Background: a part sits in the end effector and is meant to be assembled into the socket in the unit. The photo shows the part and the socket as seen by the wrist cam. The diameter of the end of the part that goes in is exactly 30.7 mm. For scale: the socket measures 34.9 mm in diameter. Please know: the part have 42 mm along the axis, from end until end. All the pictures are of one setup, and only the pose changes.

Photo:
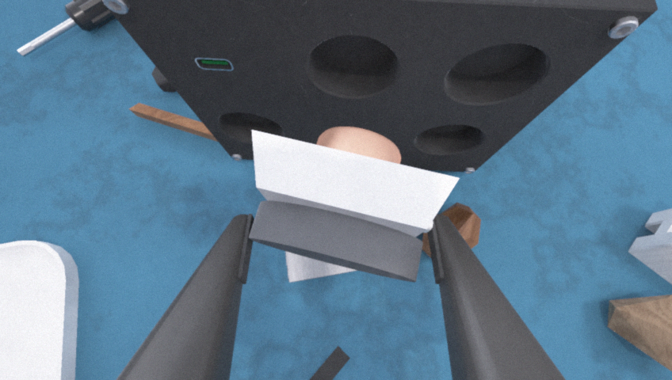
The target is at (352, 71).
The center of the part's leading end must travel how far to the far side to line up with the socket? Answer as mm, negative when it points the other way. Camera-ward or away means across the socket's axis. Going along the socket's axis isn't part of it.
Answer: -3.0

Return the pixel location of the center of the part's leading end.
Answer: (359, 147)

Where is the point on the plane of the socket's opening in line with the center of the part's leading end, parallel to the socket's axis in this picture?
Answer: (363, 77)

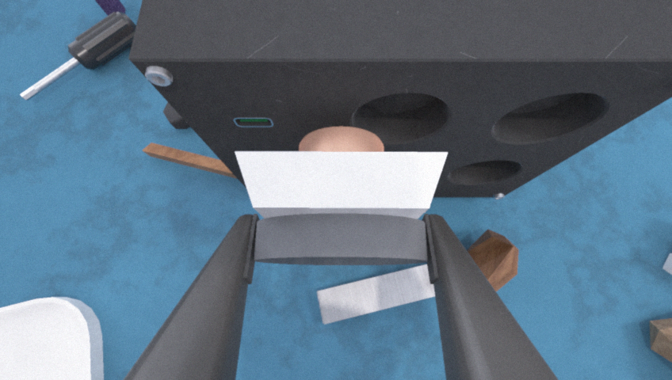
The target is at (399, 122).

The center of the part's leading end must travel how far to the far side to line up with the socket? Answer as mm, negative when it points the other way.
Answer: -0.1

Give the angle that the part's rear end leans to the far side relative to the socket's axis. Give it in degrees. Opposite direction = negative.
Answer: 0

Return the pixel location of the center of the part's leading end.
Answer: (341, 145)

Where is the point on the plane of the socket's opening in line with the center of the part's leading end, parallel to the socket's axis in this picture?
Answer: (341, 125)

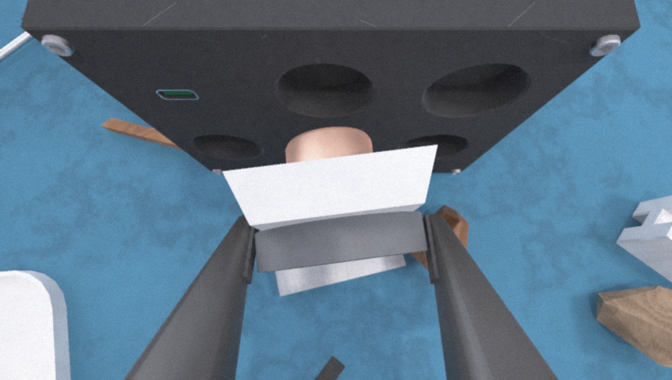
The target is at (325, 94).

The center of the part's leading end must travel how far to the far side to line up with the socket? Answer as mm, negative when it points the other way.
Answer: -3.2

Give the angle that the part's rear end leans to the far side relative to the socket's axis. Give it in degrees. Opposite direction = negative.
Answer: 0

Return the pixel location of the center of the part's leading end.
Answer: (328, 144)

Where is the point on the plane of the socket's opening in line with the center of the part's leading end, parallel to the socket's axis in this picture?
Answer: (328, 99)

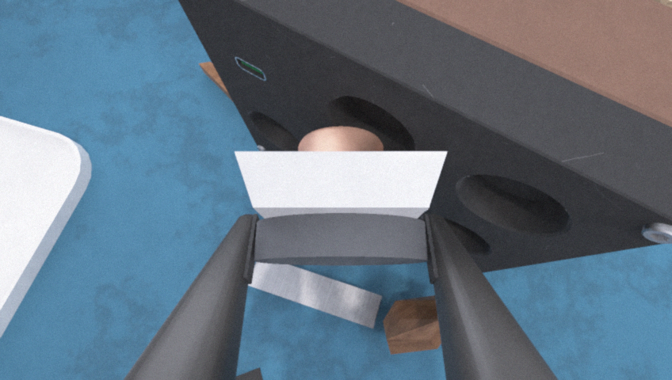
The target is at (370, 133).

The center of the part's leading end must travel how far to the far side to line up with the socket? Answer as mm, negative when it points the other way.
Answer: -3.7

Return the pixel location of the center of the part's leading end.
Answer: (340, 146)

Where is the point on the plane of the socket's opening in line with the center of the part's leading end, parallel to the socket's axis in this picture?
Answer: (353, 127)

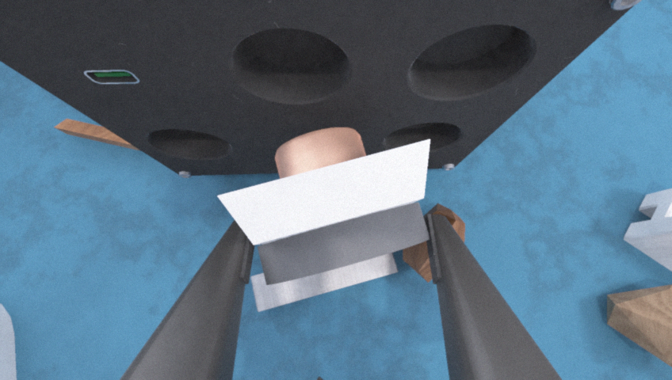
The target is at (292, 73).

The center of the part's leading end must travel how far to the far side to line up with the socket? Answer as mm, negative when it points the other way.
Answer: -19.4

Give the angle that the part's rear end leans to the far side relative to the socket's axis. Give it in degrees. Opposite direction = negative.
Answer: 5

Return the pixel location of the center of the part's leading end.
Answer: (317, 144)

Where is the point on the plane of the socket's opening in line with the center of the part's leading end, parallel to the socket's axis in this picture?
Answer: (316, 106)

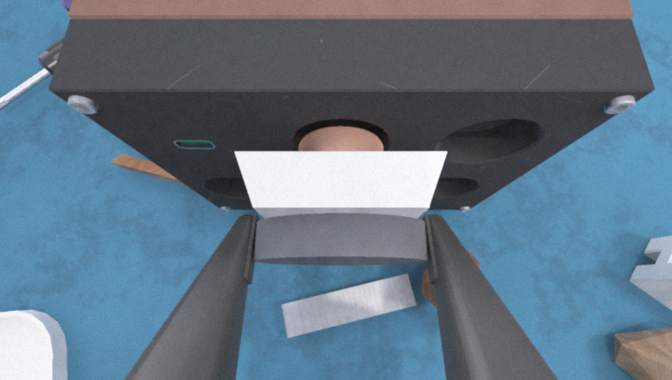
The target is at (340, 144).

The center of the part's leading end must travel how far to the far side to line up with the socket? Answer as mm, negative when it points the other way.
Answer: 0.0

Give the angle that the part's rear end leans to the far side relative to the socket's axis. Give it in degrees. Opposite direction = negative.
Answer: 0

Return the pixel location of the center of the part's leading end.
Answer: (340, 146)

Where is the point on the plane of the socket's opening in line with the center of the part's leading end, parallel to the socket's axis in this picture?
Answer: (340, 144)

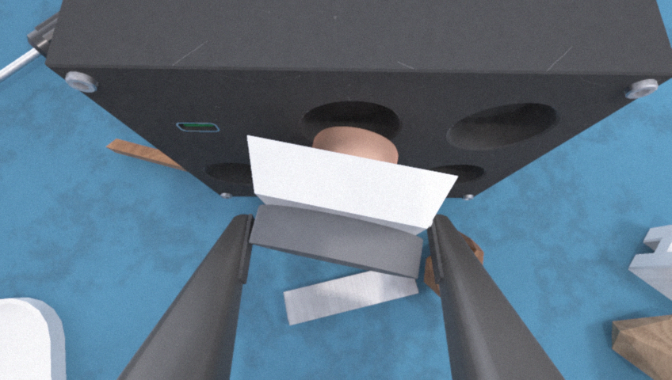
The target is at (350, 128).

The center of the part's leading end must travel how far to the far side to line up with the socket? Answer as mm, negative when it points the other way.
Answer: -3.9

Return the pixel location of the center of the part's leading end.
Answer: (356, 146)

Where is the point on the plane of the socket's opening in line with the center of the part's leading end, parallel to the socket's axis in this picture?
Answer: (356, 133)

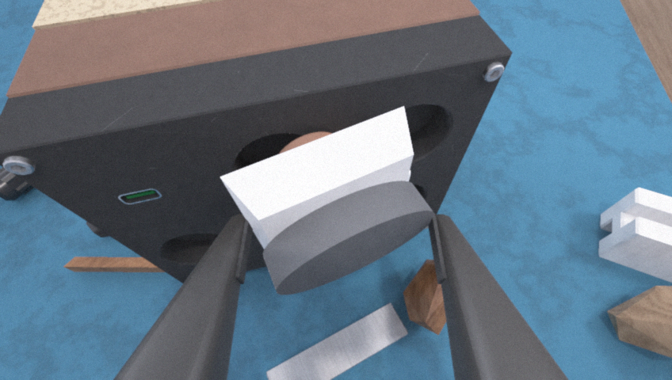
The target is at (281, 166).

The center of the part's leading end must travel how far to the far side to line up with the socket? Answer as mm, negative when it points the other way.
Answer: 3.7

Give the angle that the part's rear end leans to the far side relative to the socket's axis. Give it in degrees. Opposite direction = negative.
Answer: 0

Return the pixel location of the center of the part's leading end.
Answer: (309, 161)

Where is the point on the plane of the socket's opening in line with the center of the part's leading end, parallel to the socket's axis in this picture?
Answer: (307, 155)
